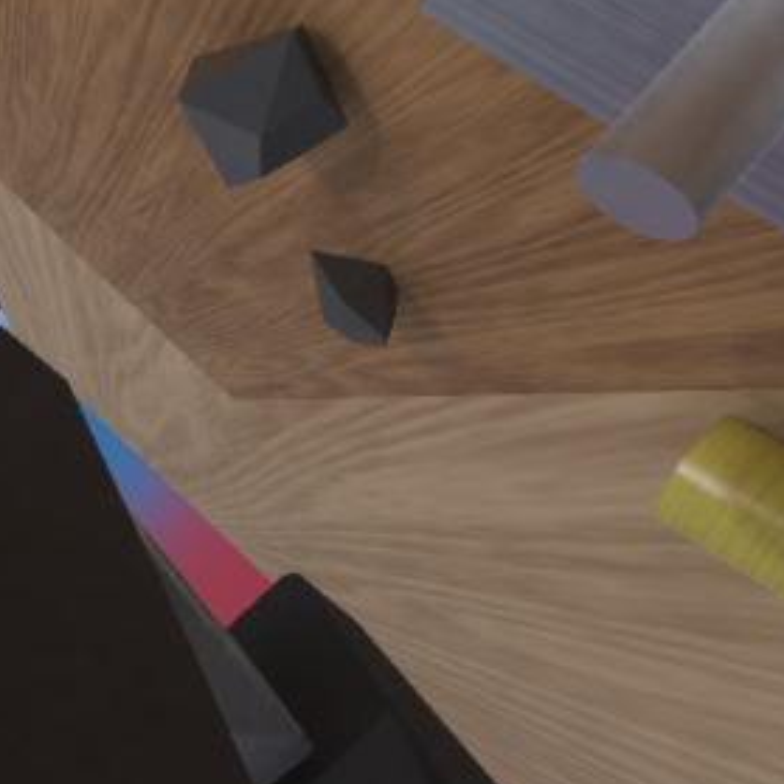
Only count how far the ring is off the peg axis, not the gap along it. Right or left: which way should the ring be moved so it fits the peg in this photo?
right

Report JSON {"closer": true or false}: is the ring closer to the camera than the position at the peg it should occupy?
{"closer": true}

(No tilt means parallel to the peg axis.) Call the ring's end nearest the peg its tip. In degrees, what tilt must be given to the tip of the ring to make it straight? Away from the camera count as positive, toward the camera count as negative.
+1.9°

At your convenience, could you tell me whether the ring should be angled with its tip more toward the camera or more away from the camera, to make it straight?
Away

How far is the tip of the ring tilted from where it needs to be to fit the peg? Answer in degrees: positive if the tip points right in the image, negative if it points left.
+8.1°

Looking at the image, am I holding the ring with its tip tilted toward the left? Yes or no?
No
